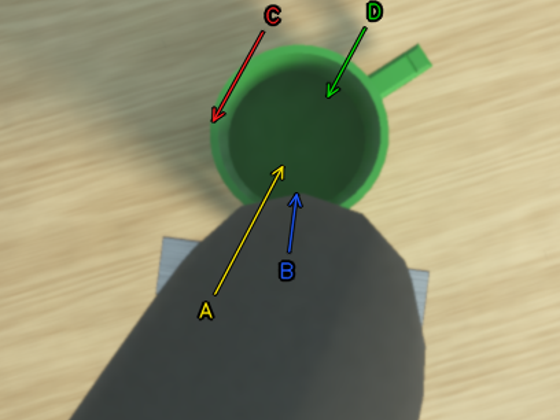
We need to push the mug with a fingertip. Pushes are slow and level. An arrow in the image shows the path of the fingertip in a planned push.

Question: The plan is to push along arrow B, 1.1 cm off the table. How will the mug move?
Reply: It slides along with almost no turn.

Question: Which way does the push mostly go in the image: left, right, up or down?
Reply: up

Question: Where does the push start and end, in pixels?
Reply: From (289, 252) to (296, 194)
